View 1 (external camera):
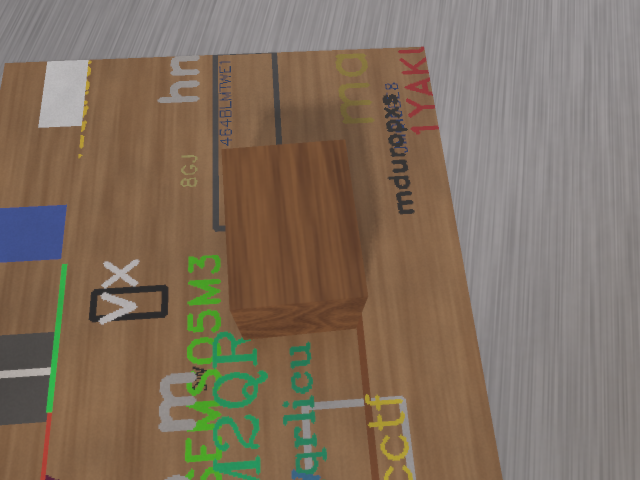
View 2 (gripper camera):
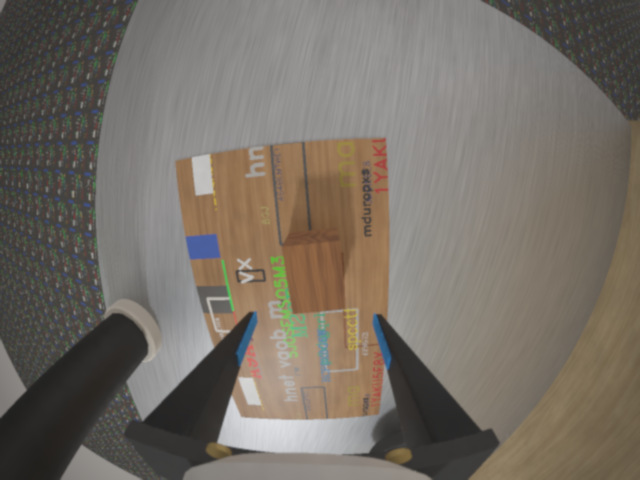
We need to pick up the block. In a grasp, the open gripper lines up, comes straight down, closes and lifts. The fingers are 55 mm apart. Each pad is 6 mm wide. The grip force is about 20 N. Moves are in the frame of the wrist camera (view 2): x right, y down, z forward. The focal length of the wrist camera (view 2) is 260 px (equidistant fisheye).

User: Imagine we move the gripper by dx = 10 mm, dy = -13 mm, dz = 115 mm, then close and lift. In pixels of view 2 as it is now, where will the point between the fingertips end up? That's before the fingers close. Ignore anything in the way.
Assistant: (328, 266)

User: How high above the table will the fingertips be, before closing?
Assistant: 17 mm

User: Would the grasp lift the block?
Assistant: No
